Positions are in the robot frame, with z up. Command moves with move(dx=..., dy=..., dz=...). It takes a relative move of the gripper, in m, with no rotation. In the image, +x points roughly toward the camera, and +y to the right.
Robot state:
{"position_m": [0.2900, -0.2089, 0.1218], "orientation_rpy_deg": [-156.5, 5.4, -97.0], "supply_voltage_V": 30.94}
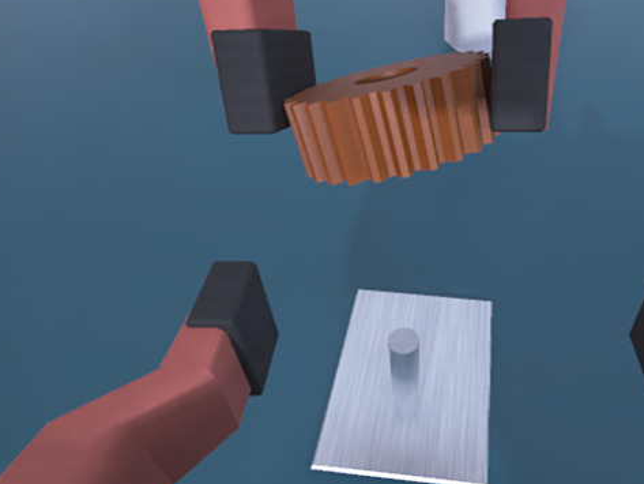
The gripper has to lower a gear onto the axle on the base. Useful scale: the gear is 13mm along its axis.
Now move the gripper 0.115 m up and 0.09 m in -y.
move(dx=0.0000, dy=-0.0900, dz=0.1150)
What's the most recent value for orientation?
[-156.5, 5.4, -97.0]
